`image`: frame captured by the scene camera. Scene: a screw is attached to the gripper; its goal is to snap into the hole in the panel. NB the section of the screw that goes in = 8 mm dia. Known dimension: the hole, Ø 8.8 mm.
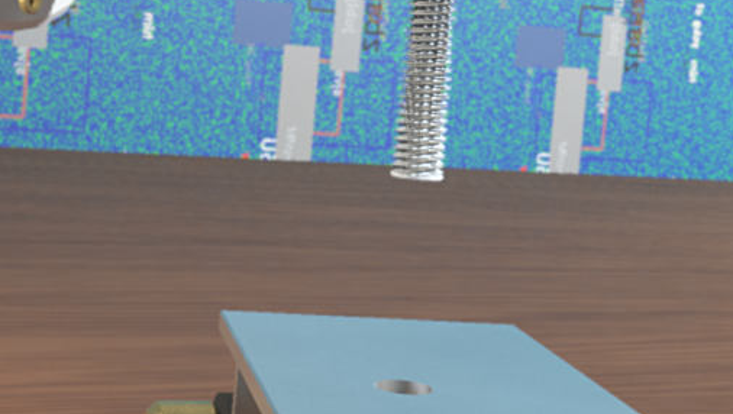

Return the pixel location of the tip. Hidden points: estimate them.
(416, 177)

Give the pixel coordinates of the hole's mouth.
(403, 387)

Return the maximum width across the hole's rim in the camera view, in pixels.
59

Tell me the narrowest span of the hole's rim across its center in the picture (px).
14

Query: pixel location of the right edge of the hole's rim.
(432, 390)

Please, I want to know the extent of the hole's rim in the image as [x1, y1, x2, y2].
[374, 379, 432, 394]

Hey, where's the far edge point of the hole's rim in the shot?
(404, 380)

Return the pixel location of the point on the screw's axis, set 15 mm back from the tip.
(425, 77)

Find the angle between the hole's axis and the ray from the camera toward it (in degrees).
77

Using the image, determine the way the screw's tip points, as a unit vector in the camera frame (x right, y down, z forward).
[-0.09, 0.99, 0.05]

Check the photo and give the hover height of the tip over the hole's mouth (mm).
32

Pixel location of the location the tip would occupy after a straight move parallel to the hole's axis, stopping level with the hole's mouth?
(397, 384)
